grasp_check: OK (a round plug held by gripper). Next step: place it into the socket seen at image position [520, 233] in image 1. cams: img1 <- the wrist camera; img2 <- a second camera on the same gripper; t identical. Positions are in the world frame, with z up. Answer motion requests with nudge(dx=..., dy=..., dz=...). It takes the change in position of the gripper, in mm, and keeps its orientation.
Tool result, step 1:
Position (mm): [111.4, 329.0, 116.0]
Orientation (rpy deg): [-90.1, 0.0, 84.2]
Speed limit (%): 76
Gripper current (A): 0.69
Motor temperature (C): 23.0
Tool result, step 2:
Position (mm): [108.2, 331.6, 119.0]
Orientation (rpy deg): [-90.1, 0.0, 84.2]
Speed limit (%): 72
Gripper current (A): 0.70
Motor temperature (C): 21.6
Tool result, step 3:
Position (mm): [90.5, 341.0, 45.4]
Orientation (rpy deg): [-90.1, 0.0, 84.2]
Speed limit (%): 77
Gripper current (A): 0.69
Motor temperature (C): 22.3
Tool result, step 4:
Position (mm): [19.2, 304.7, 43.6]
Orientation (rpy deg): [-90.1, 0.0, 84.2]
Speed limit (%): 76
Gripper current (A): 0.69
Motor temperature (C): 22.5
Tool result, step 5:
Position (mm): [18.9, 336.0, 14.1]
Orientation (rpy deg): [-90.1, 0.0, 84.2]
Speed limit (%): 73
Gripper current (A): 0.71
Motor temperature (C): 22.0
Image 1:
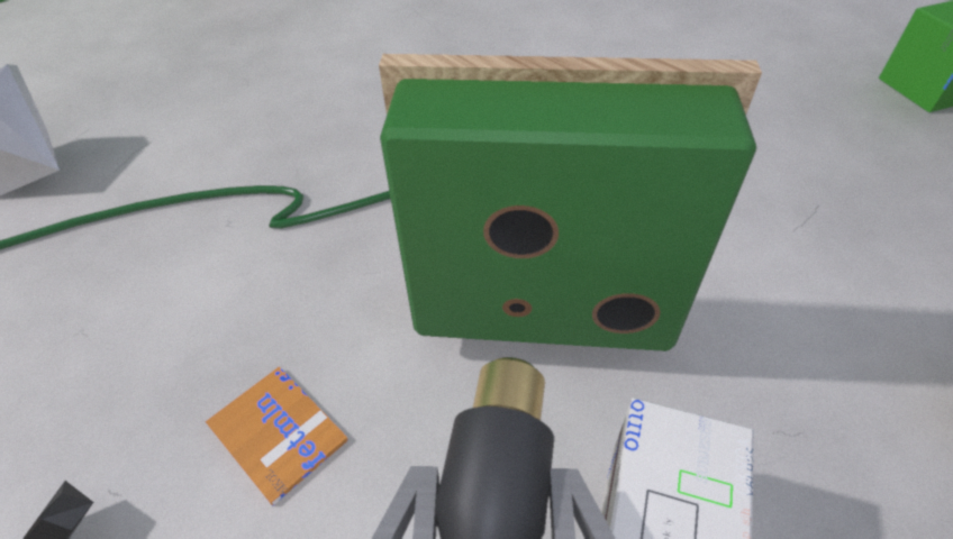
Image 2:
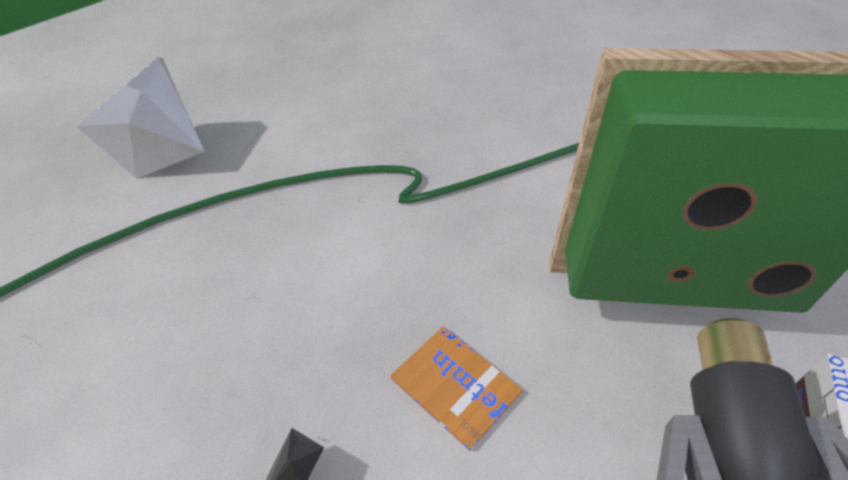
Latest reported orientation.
[-90.1, 0.0, 84.2]
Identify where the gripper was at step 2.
[108.2, 331.6, 119.0]
